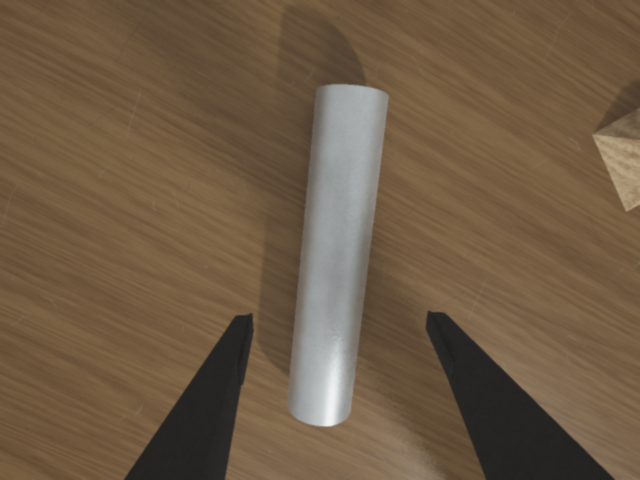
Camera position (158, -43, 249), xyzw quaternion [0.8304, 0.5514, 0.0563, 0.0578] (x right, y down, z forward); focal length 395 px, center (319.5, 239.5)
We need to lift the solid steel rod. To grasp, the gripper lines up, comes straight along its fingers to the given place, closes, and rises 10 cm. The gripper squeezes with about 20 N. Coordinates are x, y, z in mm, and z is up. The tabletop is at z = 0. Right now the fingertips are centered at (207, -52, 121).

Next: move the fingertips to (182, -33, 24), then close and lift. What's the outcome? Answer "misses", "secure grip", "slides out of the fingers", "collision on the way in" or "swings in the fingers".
slides out of the fingers

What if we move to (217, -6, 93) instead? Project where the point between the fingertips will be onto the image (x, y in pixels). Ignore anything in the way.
(448, 276)

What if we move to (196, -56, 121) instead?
(317, 297)

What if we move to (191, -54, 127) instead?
(317, 286)

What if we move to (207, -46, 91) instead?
(348, 289)

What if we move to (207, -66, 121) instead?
(302, 336)
